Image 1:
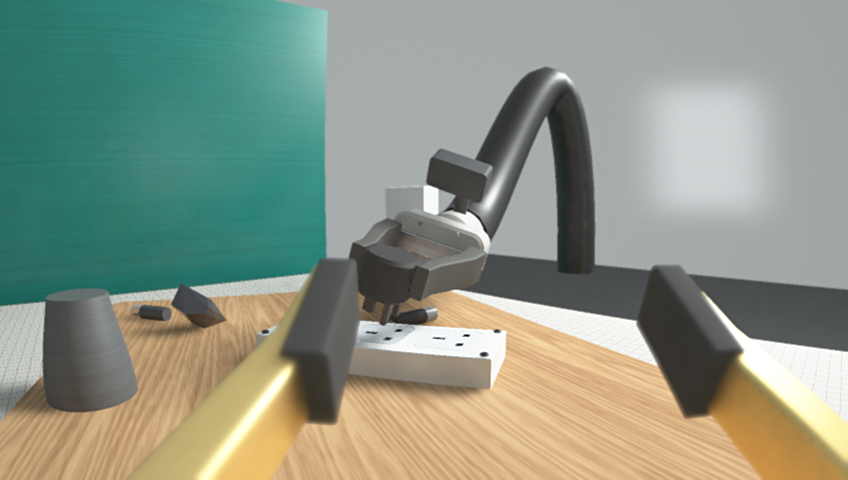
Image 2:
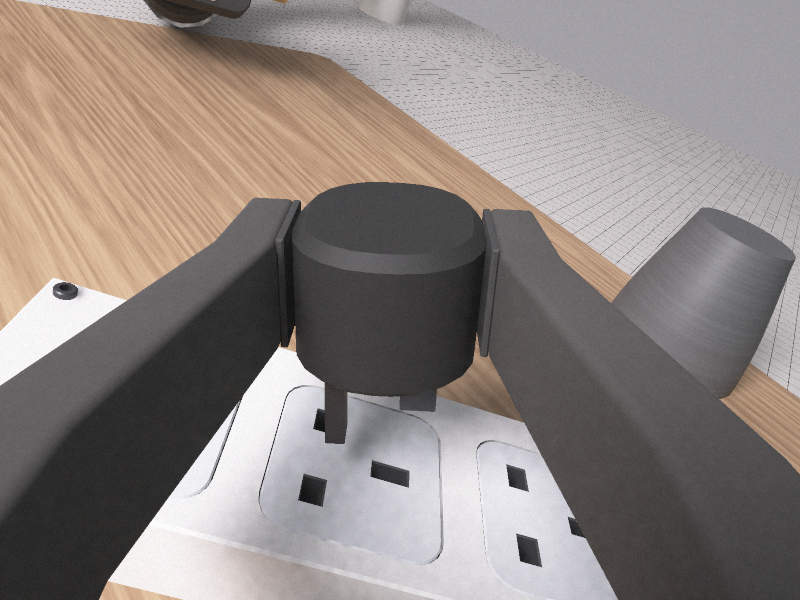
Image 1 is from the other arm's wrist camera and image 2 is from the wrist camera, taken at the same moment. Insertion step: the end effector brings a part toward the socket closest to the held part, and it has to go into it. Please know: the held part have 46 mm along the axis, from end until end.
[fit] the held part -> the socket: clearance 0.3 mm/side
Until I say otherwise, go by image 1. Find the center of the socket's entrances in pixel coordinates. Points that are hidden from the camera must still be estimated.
(380, 333)
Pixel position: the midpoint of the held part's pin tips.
(377, 314)
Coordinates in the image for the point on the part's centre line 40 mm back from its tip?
(391, 262)
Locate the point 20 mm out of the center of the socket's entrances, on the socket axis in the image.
(380, 306)
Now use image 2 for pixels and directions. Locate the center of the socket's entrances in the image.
(359, 464)
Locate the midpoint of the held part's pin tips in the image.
(383, 405)
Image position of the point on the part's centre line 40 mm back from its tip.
(389, 242)
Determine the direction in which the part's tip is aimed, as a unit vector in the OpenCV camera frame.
[-0.04, 0.88, 0.47]
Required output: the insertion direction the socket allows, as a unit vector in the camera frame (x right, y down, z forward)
[-0.34, 0.81, 0.48]
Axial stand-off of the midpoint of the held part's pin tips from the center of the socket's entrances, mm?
15 mm
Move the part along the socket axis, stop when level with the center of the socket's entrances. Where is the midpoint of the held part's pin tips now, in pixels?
(363, 451)
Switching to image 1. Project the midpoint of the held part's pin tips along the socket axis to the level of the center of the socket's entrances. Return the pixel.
(377, 335)
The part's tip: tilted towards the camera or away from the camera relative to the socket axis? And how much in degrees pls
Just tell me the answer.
away, 8.9 degrees
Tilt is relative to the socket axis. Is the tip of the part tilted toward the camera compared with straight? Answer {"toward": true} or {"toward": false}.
{"toward": false}
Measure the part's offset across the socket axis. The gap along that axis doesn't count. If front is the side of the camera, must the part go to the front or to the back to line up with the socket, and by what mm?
To the back, 4 mm.
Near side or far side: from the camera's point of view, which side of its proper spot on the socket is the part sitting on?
Near side
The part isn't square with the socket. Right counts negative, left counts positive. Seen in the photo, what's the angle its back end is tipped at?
-15.4°
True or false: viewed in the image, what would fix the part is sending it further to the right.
True
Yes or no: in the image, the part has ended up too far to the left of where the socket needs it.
Yes
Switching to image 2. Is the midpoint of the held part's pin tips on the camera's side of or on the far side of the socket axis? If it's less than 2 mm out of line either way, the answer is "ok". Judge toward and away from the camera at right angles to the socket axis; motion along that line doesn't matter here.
far side
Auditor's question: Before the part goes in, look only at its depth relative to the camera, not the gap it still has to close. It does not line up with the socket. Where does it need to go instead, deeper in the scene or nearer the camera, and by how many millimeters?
Nearer the camera, 5 mm
